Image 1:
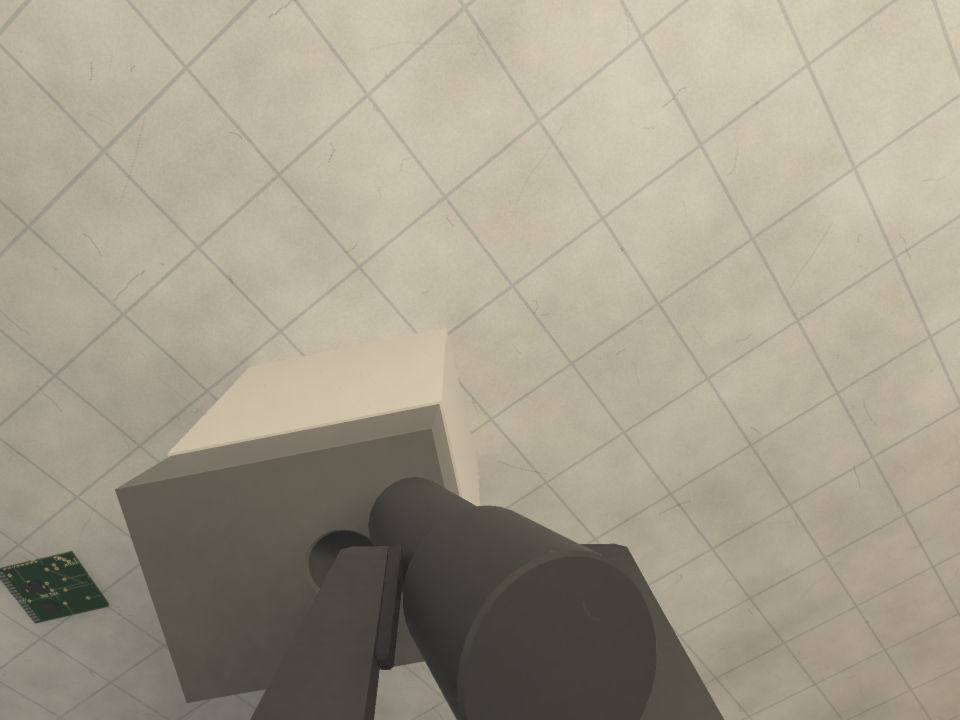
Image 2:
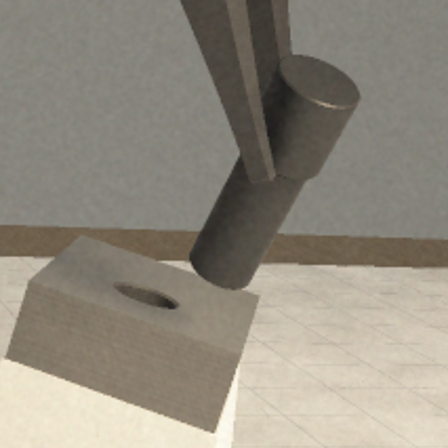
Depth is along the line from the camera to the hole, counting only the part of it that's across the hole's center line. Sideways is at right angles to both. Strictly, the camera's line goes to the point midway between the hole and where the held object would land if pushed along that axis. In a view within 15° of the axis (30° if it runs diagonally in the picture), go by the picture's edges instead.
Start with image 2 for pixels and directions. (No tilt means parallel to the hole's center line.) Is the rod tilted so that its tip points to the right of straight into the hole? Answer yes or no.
no
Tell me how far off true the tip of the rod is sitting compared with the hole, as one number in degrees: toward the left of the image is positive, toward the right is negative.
7.2°
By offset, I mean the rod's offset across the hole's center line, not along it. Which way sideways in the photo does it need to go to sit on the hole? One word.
left
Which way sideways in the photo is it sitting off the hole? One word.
right
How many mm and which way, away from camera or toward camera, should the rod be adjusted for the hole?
26.5 mm away from the camera.
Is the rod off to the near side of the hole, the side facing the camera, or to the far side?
near
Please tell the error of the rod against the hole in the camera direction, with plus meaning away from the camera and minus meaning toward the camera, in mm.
-26.5 mm
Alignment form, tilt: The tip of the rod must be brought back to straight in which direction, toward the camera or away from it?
The tip must be brought back 23.8° toward the camera.
